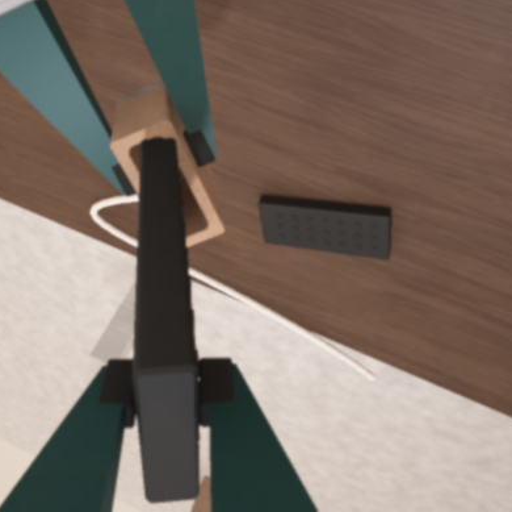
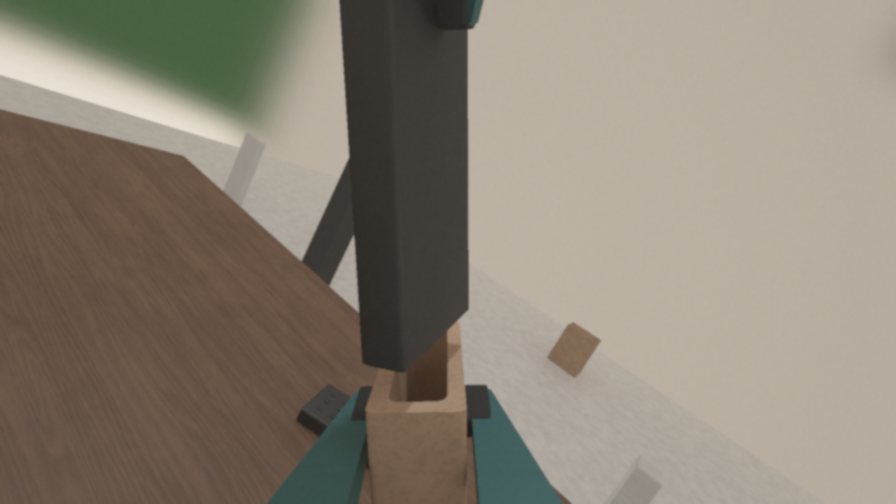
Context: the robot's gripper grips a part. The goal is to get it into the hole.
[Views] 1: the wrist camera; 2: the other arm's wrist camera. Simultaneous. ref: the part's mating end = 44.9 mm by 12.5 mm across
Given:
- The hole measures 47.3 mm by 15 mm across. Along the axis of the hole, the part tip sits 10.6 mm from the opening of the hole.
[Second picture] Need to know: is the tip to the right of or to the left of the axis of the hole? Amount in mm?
0 mm
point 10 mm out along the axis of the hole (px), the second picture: [421, 326]
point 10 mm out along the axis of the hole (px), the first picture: [171, 204]
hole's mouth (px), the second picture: [422, 356]
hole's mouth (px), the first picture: [170, 190]
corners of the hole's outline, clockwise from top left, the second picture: [405, 326], [446, 326], [447, 400], [386, 401]
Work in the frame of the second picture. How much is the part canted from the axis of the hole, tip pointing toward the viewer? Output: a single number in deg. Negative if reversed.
0
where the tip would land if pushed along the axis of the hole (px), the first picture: [160, 177]
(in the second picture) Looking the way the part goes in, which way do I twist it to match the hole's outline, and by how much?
Counterclockwise, 23°
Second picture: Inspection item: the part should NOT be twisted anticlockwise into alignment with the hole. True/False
False
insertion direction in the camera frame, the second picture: [0.01, 0.98, 0.21]
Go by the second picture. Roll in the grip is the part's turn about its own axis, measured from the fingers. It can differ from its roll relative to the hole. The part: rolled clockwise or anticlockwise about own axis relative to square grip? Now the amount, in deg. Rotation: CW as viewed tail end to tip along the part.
0 deg
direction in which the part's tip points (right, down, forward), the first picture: [-0.09, -0.50, 0.86]
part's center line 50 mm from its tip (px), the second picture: [418, 153]
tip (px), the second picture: [423, 334]
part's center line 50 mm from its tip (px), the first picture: [164, 282]
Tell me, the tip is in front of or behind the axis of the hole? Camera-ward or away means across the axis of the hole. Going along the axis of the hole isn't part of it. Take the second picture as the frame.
in front
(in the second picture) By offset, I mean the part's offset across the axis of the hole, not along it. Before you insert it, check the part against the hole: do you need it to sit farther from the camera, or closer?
Farther
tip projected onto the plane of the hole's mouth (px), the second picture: [424, 368]
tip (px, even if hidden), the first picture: [161, 191]
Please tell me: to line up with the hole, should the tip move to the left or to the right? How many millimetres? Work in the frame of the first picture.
right, 4 mm
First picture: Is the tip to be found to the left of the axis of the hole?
yes
